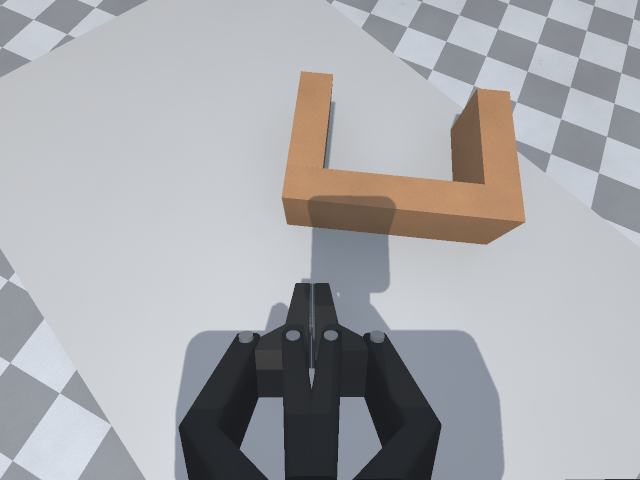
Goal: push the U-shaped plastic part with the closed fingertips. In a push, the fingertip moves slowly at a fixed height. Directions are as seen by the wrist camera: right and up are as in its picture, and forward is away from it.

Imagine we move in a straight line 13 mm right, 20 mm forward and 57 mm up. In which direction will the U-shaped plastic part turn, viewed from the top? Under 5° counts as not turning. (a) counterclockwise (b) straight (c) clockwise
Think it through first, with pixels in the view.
The push goes from [312, 302] to [337, 185].
In the view, it goes mostly up.
The center of mass is at [395, 175].
The push's line passes left of the center of mass.
Pushing up, left of the center of mass, turns it clockwise.
Answer: c
